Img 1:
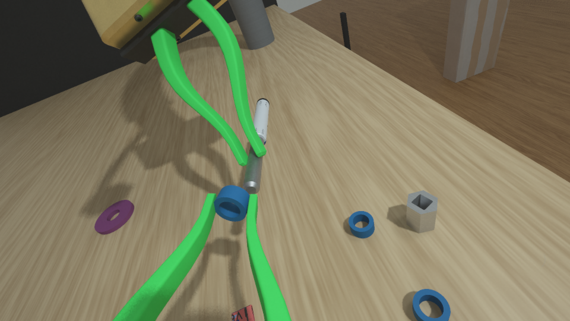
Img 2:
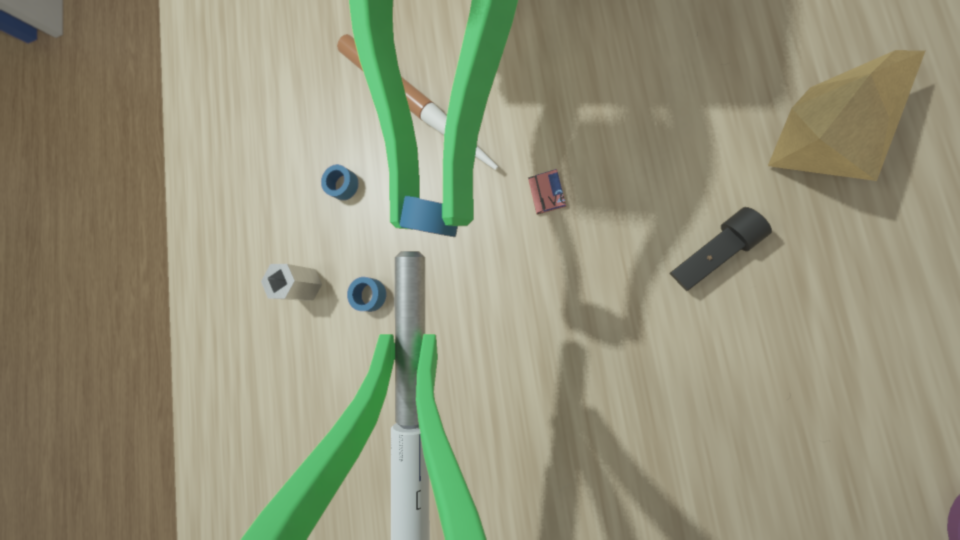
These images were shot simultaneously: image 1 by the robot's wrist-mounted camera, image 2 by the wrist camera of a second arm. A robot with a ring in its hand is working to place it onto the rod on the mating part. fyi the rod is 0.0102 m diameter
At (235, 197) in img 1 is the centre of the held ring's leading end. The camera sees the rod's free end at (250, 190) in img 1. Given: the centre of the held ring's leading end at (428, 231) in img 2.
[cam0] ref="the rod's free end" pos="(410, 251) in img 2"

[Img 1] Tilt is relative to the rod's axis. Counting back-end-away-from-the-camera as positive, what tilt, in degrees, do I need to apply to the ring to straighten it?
-5 degrees

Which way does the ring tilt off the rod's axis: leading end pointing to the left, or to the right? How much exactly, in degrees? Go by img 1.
Right, 11°

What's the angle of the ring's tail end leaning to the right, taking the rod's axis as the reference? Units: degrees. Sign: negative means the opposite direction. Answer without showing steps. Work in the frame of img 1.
-11

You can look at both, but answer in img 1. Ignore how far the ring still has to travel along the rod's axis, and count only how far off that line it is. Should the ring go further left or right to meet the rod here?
right

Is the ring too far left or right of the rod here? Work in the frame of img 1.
left
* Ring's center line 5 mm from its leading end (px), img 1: (232, 203)
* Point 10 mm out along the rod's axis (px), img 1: (249, 202)
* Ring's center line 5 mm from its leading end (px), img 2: (430, 216)
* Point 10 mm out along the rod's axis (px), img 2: (409, 221)
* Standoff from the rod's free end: 6.1 mm
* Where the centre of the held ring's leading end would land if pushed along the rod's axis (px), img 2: (428, 250)
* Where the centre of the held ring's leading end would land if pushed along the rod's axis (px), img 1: (237, 190)
